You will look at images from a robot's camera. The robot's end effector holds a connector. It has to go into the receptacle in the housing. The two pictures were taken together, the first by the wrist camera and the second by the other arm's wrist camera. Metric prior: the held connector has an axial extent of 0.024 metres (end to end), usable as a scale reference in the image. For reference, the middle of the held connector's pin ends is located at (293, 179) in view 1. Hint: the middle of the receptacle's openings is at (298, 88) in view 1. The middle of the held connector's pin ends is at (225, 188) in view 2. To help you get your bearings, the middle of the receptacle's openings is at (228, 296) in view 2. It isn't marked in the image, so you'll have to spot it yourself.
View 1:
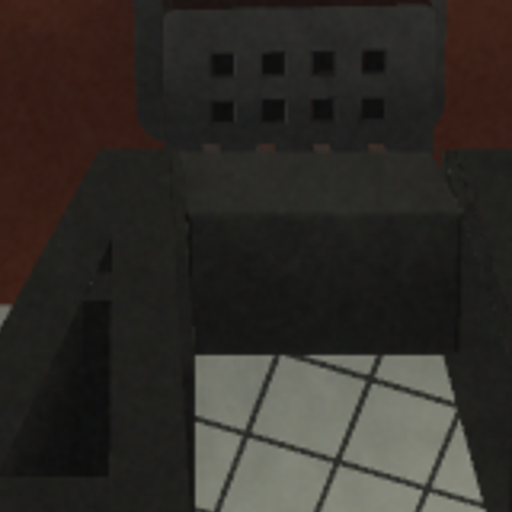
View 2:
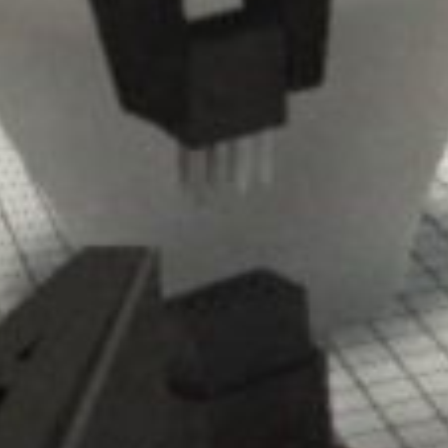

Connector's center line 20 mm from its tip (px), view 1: (317, 264)
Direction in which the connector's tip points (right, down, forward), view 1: [0.00, -0.16, 0.99]
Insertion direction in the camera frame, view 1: [0.00, -0.30, 0.95]
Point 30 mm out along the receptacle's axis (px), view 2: (209, 87)
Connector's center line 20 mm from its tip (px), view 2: (223, 53)
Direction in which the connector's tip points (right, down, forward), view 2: [-0.04, 0.91, 0.41]
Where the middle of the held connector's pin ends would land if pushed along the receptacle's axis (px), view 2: (234, 292)
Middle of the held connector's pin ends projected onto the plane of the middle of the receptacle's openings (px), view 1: (278, 96)

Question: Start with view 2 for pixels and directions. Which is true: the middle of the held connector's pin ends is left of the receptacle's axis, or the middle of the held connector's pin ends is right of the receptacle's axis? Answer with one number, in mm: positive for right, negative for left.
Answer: 0.9

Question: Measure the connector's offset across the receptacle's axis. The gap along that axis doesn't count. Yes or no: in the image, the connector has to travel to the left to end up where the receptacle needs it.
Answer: Yes

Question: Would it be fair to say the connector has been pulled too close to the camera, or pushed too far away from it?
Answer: pushed

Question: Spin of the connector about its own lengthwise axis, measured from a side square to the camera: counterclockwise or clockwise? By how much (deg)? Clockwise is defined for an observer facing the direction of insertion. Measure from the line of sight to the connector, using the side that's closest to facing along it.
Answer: Counterclockwise, 32°

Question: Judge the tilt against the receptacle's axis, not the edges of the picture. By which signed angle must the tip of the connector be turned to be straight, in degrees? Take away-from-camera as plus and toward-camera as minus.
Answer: -7°

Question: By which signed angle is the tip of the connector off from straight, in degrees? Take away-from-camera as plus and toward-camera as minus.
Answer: +7°

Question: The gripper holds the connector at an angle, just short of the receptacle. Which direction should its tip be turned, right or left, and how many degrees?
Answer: Right, 4 degrees

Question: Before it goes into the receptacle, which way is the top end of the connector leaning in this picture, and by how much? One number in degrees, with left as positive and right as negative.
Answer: -4°

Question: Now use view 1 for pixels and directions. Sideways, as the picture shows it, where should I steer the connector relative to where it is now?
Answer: Further right
